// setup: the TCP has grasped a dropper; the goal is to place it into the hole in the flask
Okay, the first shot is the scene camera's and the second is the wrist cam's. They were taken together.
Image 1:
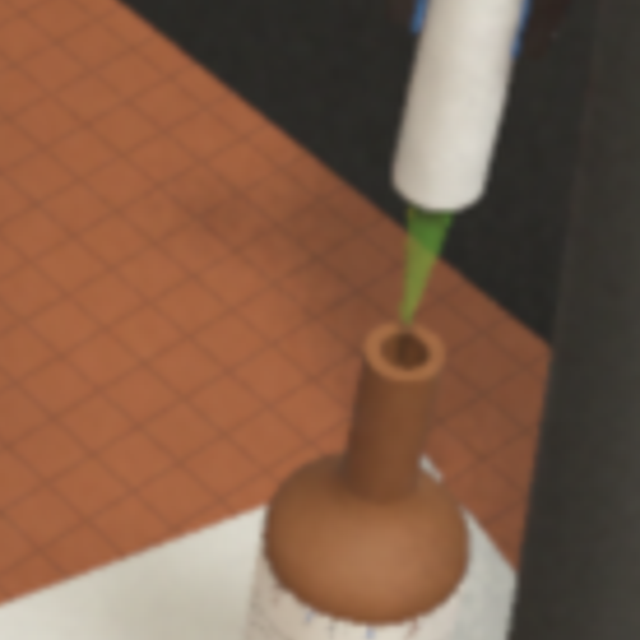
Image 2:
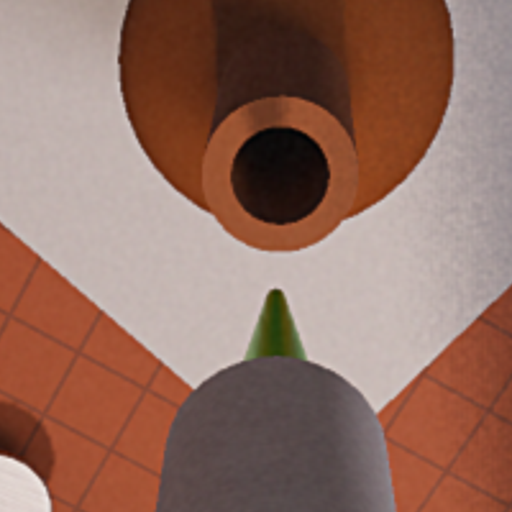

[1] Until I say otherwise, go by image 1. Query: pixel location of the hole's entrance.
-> [404, 351]

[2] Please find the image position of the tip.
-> [405, 318]

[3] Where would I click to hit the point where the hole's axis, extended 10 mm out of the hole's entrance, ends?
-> [411, 320]

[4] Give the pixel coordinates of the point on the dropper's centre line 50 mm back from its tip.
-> [444, 148]

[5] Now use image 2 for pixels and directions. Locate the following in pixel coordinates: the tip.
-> [275, 298]

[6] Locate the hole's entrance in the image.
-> [280, 176]

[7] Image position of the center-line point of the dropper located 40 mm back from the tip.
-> [275, 451]

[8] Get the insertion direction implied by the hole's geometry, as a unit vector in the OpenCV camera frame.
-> [0.05, -0.45, 0.89]

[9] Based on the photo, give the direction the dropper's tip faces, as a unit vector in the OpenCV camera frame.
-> [0.04, -0.45, 0.89]

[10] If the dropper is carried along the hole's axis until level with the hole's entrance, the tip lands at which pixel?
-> [278, 247]

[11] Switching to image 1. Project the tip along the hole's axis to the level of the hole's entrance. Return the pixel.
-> [394, 376]

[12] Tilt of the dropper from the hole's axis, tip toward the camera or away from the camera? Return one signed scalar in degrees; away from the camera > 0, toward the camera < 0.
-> 0

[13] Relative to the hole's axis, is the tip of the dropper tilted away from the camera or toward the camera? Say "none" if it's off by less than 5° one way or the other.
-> none

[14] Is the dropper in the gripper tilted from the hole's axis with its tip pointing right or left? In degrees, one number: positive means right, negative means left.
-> -1

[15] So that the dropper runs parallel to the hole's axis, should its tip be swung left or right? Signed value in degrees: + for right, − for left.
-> 1

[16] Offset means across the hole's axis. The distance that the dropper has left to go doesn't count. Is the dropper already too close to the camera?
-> Yes

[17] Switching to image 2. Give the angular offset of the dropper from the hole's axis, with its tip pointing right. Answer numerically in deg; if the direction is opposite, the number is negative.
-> -1

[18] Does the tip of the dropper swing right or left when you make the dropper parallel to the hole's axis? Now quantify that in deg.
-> Right, 1°

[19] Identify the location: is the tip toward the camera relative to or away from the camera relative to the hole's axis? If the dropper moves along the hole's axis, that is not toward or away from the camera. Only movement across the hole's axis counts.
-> Away

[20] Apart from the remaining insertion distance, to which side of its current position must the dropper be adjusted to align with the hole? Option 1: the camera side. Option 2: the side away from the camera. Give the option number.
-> 1
